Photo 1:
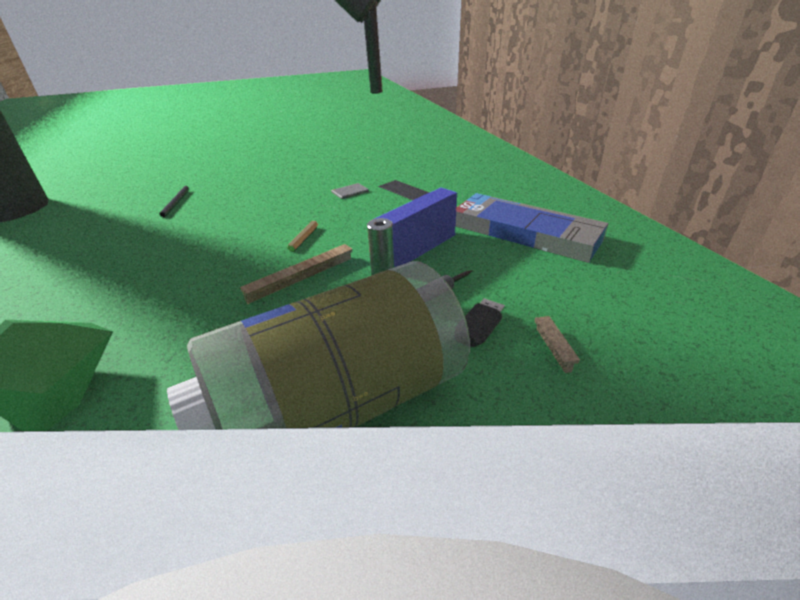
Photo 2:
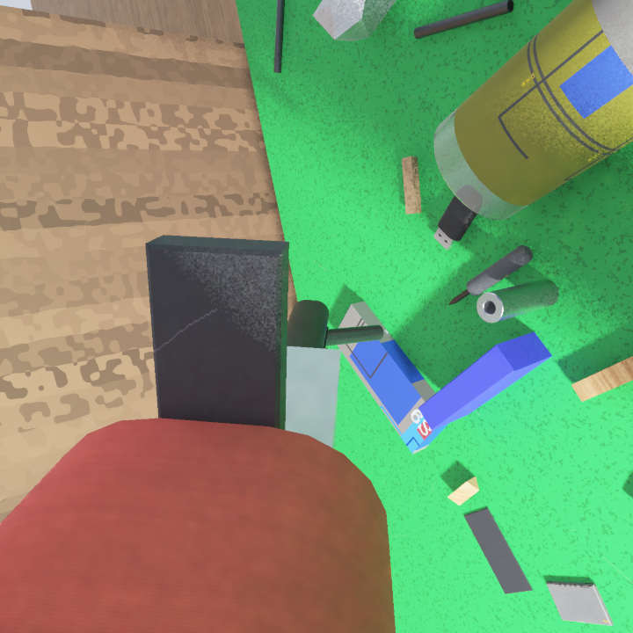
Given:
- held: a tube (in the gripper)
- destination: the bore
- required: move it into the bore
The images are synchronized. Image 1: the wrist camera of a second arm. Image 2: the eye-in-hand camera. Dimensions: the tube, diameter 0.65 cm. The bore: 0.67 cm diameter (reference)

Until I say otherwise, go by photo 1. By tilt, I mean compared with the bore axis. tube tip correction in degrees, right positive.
-2
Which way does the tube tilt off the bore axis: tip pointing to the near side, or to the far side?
Far side
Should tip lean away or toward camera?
toward
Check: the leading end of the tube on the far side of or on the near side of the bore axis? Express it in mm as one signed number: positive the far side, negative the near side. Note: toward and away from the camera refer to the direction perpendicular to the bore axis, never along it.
-1.2
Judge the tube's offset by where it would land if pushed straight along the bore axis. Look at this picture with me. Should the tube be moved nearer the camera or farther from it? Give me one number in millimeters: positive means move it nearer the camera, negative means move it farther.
-1.2 mm
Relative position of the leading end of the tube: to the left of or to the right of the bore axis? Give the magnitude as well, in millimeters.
Right, 2.4 mm
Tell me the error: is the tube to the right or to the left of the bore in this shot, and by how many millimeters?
To the right, 2.4 millimeters
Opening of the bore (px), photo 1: (379, 223)
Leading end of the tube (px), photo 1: (376, 91)
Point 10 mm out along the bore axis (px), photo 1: (378, 208)
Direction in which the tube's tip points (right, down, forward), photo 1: [0.05, 0.73, 0.68]
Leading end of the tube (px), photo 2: (378, 332)
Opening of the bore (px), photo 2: (489, 307)
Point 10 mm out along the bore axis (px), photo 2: (476, 311)
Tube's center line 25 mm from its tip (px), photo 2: (332, 337)
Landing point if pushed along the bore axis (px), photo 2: (485, 304)
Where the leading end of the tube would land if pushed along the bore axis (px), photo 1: (383, 224)
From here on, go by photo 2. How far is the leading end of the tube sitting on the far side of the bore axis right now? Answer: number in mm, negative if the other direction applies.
+1.8
